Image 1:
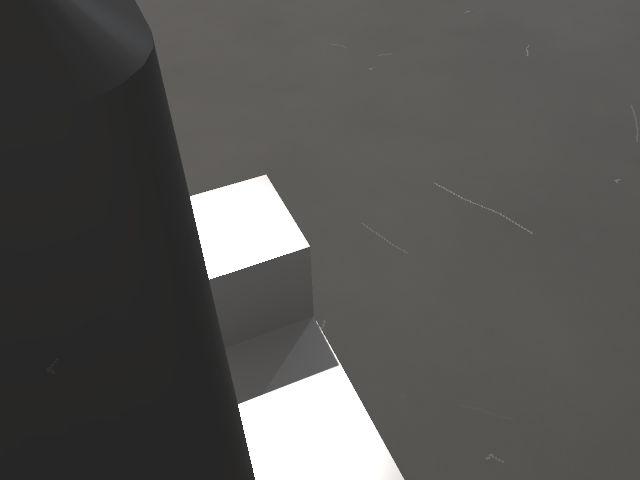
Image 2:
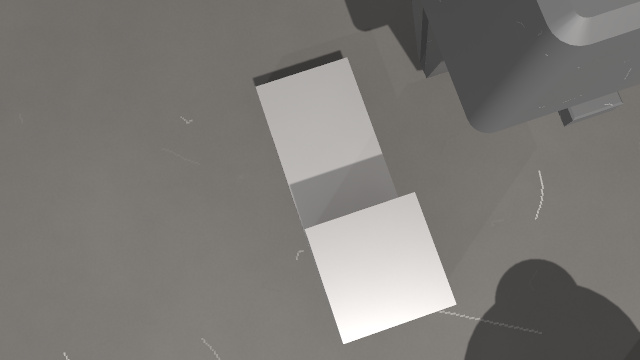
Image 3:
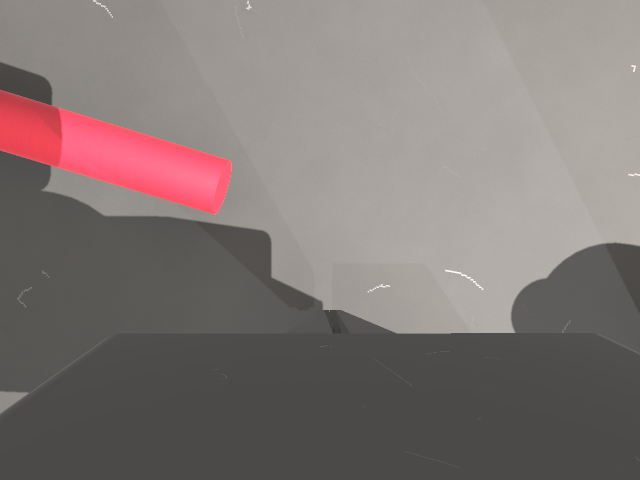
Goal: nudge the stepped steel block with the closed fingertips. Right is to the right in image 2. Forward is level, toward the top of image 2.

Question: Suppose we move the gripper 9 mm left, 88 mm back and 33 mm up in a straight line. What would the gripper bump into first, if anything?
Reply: The stepped steel block
